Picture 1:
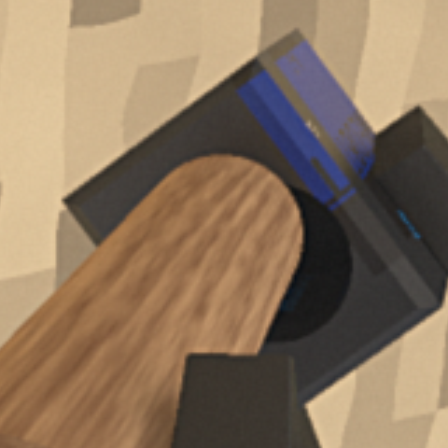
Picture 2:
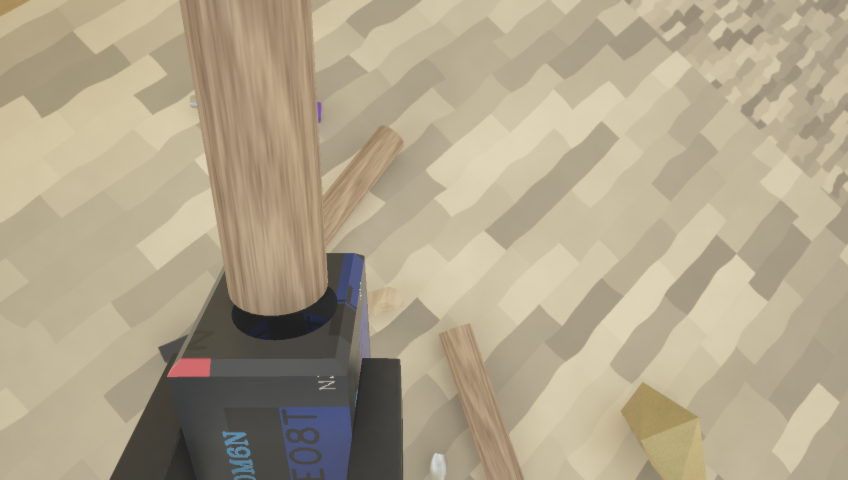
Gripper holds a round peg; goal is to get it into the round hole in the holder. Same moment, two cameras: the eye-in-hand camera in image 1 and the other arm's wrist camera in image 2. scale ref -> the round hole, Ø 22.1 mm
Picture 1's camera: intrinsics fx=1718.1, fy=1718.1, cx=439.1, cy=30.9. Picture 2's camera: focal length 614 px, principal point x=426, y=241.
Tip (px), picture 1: x=222, y=233
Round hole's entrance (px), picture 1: x=271, y=263
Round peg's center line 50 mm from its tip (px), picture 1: x=152, y=337
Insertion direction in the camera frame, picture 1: [0.07, -0.10, 0.99]
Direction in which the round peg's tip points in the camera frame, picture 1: [0.02, -0.10, 0.99]
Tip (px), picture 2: x=278, y=284
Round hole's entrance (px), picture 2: x=285, y=306
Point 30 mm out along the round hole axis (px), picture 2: x=266, y=177
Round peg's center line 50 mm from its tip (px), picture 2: x=253, y=58
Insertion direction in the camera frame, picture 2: [0.00, 0.86, 0.51]
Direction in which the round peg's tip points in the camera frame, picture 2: [-0.04, 0.85, 0.53]
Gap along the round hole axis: 0.6 mm
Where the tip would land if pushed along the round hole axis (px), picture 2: x=279, y=287
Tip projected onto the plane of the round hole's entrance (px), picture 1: x=223, y=232
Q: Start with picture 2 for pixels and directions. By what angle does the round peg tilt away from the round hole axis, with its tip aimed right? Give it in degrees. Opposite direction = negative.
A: -1.6
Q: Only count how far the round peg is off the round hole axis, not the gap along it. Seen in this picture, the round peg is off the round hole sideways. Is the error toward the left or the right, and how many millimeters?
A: Toward the left, 0.7 mm
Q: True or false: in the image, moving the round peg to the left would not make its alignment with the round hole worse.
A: False
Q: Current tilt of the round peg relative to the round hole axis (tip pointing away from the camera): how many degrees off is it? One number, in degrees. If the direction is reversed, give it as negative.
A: +2.0
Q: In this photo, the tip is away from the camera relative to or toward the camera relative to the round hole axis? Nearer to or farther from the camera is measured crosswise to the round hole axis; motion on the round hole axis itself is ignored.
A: Away
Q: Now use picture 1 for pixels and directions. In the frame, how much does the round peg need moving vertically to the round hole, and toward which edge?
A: 4.1 mm, toward the bottom edge
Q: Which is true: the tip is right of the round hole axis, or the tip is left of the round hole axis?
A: Left
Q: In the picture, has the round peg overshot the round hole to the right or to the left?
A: It has overshot to the left.
